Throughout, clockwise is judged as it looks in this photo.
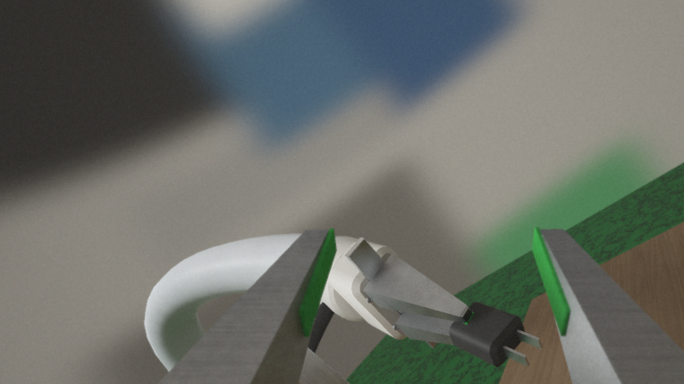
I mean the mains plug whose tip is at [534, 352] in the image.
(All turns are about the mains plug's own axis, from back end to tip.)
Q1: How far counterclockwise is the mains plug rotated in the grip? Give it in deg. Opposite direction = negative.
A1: -16
